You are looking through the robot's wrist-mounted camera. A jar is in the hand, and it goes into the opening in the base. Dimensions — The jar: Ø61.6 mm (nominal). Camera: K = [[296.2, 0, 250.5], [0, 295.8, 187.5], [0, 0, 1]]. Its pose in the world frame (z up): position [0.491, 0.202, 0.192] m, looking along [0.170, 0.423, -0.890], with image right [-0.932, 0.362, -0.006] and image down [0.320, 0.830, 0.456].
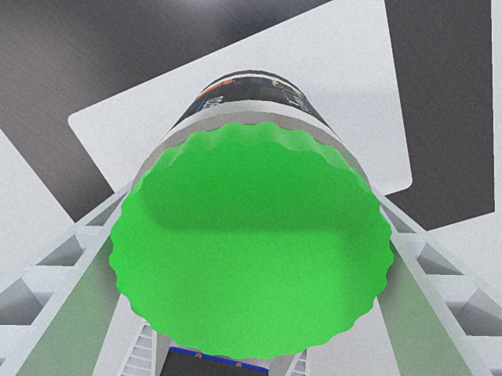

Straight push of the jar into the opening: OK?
Yes. It's lined up and straight, so slide it straight in.
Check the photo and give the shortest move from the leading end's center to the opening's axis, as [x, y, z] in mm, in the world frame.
[-0.1, 0.2, 0.0]
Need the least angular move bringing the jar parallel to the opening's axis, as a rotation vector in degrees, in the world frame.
[1, 0, 0]
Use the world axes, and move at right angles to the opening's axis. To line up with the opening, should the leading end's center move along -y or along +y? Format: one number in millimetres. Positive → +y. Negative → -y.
0
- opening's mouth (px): [251, 141]
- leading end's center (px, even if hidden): [250, 147]
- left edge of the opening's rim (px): [184, 140]
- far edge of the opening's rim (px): [250, 199]
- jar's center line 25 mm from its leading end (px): [250, 170]
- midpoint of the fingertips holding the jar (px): [251, 195]
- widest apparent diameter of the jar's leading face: 131 px
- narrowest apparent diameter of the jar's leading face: 124 px
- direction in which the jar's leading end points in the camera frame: [0.00, -0.47, 0.89]
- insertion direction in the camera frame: [0.01, -0.46, 0.89]
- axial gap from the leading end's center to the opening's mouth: 9 mm
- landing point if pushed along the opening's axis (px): [251, 140]
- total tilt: 0.7 degrees
